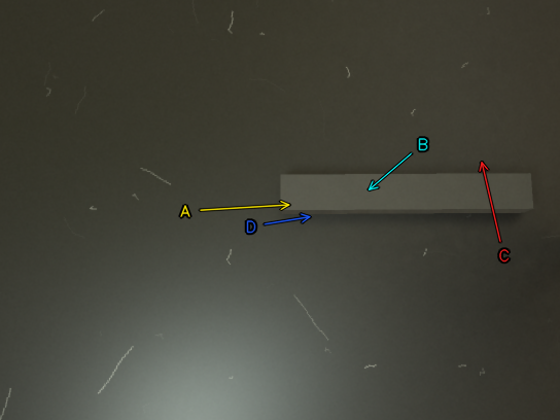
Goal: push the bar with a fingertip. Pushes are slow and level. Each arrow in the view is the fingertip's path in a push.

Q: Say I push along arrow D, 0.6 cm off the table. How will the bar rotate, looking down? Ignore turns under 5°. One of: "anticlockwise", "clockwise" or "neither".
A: neither
